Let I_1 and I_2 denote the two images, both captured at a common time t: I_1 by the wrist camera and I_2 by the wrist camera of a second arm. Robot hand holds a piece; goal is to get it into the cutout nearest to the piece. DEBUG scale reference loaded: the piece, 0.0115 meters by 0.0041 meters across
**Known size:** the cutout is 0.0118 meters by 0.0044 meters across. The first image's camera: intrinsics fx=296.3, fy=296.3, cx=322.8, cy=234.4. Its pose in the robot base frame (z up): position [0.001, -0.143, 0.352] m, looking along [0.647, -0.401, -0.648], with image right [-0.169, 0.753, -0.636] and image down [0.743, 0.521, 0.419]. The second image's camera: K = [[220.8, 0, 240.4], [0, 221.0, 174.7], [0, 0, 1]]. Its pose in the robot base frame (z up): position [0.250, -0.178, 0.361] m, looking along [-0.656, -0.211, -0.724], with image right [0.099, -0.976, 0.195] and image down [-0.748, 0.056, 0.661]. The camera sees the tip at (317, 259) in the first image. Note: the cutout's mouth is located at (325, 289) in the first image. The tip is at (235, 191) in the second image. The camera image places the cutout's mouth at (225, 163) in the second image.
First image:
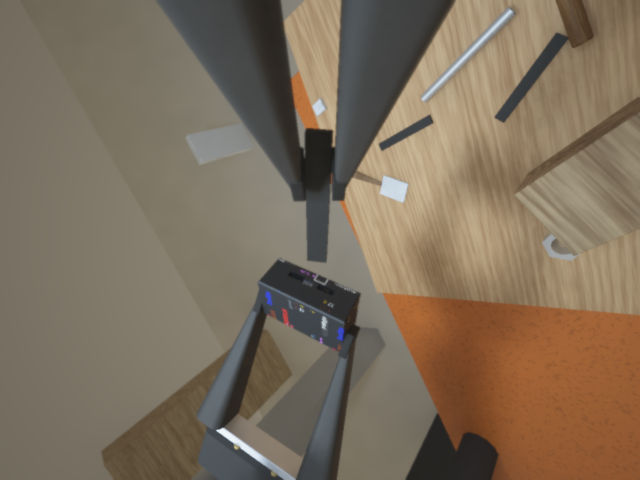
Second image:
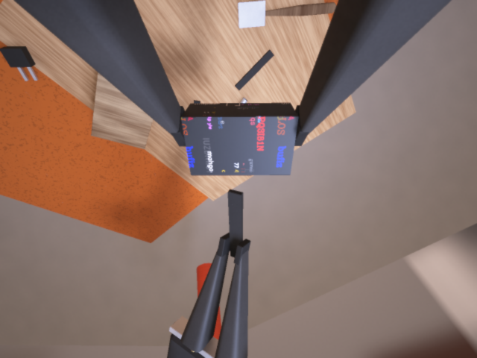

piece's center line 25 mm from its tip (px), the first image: (317, 229)
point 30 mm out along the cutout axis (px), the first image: (327, 259)
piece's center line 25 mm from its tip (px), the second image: (235, 215)
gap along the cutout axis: 26 mm
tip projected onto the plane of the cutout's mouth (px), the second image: (234, 163)
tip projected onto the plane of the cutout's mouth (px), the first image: (317, 285)
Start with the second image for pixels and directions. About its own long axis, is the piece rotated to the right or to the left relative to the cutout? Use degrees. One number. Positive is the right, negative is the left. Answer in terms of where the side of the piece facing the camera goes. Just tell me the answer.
-21
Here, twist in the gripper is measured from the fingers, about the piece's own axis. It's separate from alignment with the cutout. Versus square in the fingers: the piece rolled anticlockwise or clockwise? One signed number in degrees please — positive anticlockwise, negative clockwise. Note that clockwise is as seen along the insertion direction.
-8
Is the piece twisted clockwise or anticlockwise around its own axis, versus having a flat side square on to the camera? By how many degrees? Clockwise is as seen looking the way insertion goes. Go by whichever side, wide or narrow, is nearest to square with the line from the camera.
Hard to tell from this view: somewhere between 7° anticlockwise and 35° anticlockwise. A closer look or another angle would help.
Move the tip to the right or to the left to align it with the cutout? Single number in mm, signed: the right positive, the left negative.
-6
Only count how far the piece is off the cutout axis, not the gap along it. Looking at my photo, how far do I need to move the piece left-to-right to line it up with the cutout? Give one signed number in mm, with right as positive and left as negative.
-6 mm
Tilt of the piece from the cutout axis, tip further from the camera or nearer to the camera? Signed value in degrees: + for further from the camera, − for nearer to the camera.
0
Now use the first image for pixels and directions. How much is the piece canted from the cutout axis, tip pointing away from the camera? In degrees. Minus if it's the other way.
1
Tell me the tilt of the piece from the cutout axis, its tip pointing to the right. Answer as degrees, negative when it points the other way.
0
